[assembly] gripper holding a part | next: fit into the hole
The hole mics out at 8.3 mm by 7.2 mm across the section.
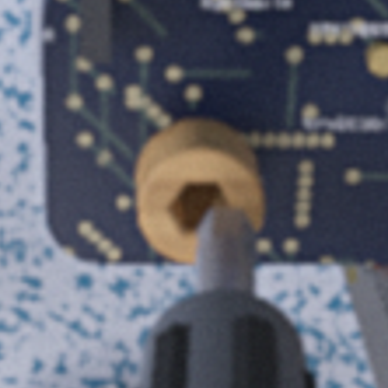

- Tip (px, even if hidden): (227, 229)
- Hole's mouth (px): (201, 209)
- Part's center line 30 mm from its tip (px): (224, 340)
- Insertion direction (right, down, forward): [-0.05, -0.56, 0.83]
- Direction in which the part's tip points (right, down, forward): [0.03, -0.55, 0.84]
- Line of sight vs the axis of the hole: 25 degrees
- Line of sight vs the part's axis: 25 degrees
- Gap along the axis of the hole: 0 mm
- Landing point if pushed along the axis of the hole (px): (226, 228)
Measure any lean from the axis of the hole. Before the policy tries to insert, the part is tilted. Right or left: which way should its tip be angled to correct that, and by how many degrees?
Left, 5 degrees
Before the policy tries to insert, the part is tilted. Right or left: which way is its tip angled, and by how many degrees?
Right, 5 degrees
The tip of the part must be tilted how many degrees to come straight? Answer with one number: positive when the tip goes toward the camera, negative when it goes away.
+2°
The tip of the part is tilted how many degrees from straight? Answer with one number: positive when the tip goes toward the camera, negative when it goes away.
-2°
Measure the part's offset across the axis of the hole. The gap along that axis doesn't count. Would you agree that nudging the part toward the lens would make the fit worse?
No
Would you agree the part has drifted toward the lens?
No
